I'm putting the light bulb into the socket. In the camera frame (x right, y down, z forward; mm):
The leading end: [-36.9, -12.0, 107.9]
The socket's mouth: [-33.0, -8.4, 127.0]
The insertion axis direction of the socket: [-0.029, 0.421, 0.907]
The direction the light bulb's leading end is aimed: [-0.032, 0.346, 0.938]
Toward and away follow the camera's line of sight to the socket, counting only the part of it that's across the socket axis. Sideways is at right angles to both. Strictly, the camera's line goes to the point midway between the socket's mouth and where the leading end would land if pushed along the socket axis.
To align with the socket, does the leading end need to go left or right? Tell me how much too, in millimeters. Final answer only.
right, 6.1 mm
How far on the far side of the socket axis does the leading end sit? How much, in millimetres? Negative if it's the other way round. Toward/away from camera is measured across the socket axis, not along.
-2.0
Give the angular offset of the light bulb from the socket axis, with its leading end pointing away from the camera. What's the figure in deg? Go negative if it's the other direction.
+4.2
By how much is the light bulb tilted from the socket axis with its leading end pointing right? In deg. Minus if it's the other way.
+2.1
